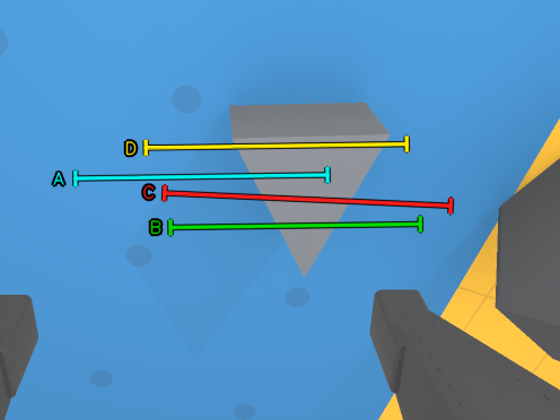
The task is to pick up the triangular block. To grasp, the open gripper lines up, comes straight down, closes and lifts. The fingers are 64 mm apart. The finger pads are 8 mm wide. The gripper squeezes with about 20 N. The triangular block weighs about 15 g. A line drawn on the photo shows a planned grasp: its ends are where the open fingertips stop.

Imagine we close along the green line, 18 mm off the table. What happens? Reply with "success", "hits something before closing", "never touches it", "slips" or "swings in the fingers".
success
